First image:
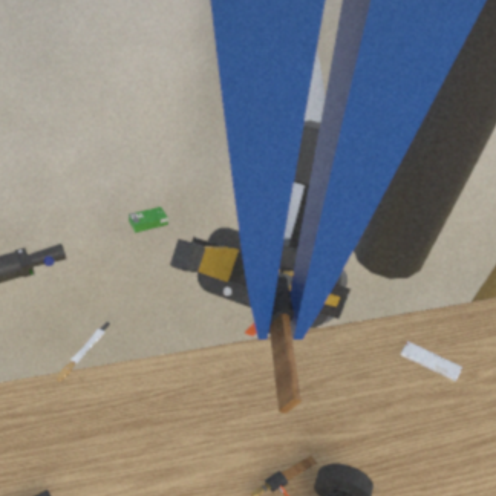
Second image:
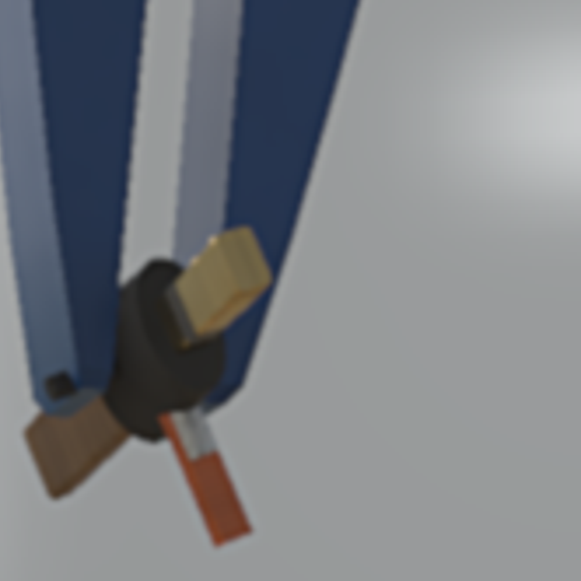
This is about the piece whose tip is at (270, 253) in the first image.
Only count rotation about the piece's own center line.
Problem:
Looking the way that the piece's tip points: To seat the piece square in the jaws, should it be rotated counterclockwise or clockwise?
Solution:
counterclockwise
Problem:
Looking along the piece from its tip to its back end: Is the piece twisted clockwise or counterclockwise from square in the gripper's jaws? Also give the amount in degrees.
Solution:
27° counterclockwise
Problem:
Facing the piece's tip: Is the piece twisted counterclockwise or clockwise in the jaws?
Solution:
counterclockwise
